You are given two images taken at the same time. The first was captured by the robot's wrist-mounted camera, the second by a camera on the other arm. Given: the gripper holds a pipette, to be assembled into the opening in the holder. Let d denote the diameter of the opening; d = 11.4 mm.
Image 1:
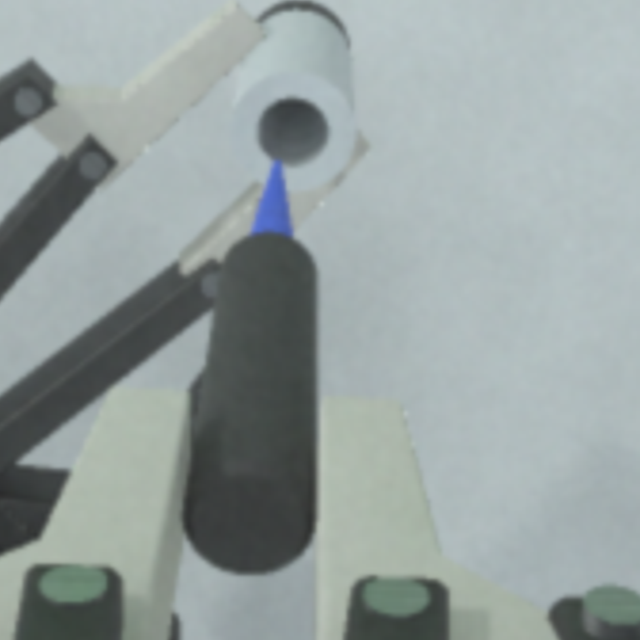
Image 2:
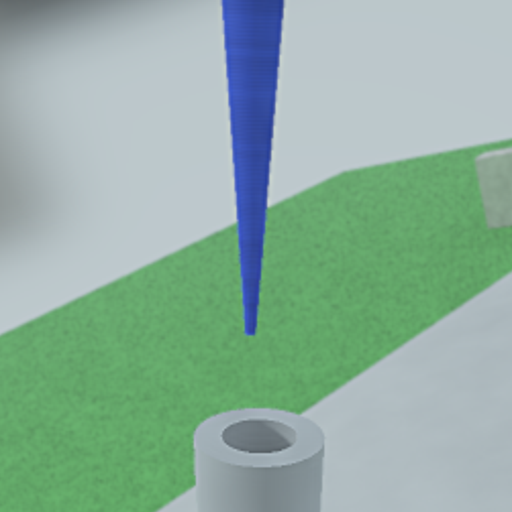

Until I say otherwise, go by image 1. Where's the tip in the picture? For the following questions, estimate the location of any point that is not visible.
x=277, y=165
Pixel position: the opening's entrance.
x=292, y=132
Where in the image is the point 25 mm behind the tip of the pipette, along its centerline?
x=272, y=226
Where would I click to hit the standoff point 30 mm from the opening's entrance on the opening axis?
x=288, y=197
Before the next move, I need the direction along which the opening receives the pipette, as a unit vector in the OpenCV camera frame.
[0.00, -0.34, 0.94]
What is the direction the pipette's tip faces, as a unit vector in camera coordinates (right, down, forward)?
[0.00, -0.34, 0.94]
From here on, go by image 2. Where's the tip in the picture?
x=250, y=333
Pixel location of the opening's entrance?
x=259, y=435
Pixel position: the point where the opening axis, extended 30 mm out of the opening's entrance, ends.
x=261, y=230
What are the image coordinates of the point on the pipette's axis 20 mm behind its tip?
x=251, y=179
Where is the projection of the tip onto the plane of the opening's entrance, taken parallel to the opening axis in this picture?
x=250, y=439
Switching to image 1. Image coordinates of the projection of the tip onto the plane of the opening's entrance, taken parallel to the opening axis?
x=280, y=132
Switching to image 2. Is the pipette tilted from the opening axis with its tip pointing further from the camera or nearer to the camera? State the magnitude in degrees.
0 deg
